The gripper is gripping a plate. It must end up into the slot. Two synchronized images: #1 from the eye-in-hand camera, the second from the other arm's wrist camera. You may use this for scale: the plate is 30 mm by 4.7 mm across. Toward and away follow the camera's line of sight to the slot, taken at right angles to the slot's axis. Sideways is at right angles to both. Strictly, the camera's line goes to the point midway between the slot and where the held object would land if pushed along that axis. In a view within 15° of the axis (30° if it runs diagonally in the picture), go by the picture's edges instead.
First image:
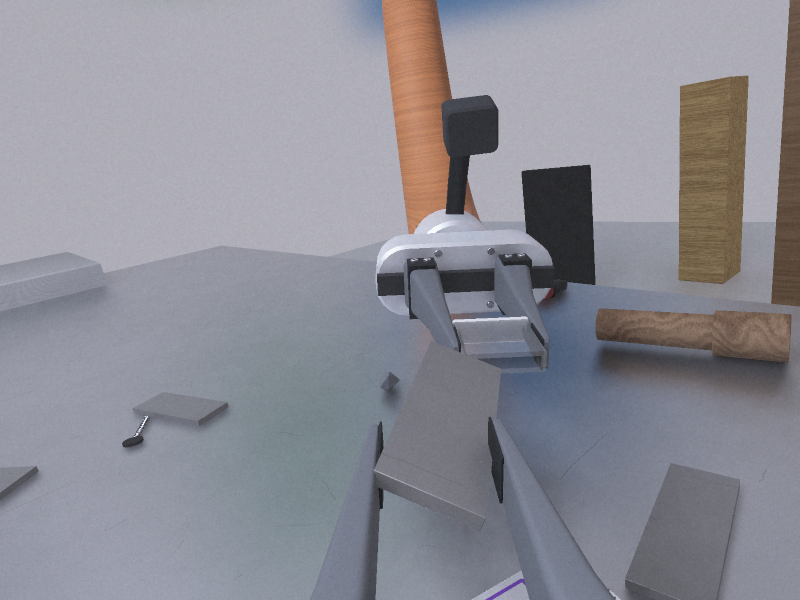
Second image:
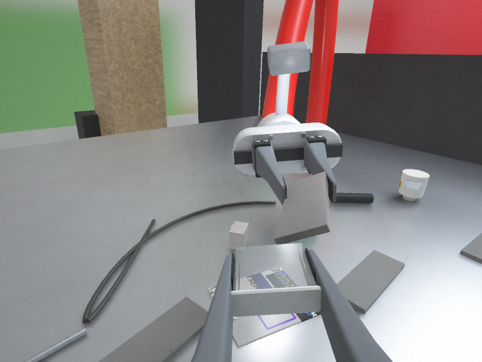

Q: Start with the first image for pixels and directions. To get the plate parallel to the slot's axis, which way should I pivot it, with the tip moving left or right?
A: left
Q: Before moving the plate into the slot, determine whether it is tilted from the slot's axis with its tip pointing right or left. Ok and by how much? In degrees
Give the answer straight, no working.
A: right, 12.4°
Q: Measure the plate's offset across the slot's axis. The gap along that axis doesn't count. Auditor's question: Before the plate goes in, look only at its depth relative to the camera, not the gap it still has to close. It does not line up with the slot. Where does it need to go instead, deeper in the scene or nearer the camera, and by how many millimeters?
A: Deeper in the scene, 11 mm
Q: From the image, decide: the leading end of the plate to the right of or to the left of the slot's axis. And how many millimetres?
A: left, 15 mm
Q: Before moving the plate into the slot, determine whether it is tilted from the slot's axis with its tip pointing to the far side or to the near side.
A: far side
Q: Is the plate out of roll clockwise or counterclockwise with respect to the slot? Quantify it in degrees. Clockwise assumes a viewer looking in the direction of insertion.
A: clockwise, 20.5°
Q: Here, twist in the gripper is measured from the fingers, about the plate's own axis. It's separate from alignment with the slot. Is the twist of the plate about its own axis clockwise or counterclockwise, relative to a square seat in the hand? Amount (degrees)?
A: clockwise, 20.7°
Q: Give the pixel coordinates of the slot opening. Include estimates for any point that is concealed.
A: x=504, y=363
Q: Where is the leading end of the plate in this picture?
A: x=463, y=359
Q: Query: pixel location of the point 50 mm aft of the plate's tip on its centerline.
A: x=446, y=427
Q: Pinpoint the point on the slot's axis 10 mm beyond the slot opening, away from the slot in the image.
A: x=509, y=374
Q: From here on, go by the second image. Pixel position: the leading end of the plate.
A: x=301, y=235
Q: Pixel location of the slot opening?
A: x=269, y=253
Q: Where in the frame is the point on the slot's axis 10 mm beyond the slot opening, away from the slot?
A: x=267, y=243
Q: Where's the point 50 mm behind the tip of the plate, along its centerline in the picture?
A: x=305, y=197
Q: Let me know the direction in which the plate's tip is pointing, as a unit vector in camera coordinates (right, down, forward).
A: [-0.23, 0.36, -0.90]
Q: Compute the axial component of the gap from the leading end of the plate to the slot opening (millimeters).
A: 6 mm
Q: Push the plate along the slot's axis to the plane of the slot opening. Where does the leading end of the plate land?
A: x=303, y=241
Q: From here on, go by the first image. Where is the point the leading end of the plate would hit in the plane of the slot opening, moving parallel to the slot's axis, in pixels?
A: x=462, y=352
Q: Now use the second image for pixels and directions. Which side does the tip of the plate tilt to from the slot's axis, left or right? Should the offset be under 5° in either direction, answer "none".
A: left
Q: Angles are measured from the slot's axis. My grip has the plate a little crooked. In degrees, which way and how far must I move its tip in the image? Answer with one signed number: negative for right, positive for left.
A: -13.4°
